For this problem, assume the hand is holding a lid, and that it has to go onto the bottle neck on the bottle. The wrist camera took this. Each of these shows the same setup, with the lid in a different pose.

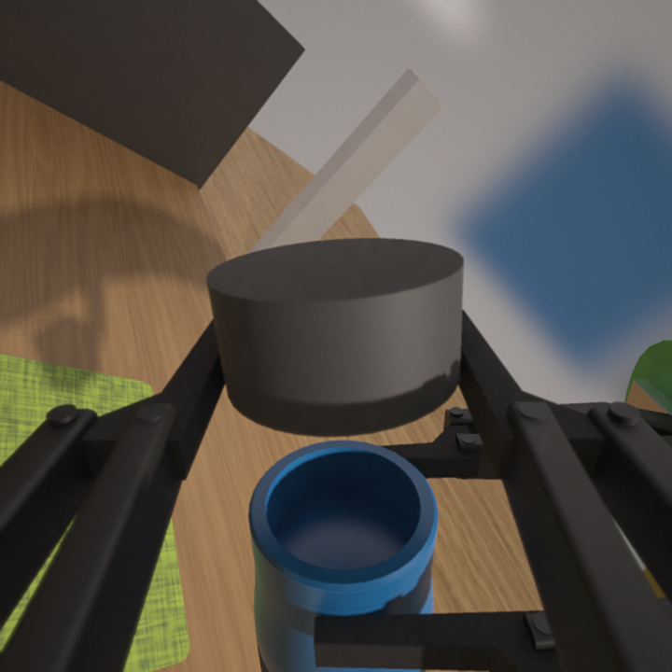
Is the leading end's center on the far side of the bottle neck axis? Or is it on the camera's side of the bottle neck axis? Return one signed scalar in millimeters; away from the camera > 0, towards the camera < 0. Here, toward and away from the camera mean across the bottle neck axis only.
4.8

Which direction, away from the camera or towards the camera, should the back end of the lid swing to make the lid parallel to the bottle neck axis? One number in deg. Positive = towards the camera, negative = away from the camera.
5

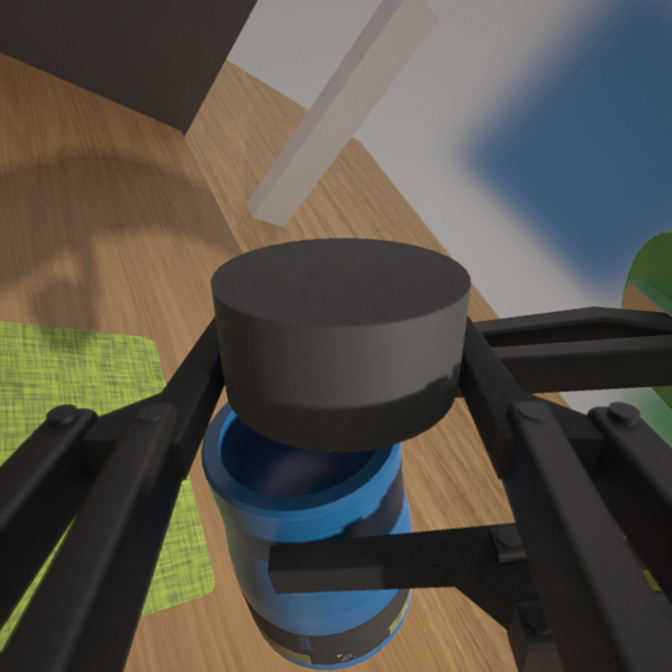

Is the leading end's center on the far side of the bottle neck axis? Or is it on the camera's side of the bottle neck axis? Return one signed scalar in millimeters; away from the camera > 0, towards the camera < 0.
2.2

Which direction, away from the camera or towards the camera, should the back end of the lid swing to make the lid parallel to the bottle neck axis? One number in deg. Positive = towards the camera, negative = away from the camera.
6

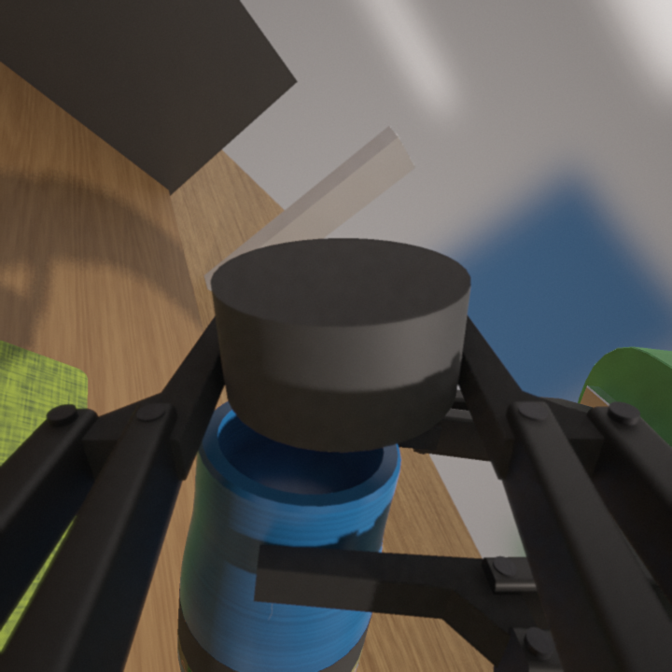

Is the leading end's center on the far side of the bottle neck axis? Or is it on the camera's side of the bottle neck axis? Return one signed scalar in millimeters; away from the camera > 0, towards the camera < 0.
2.9

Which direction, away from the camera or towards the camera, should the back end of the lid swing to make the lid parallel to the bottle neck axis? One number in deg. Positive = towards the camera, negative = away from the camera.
-6
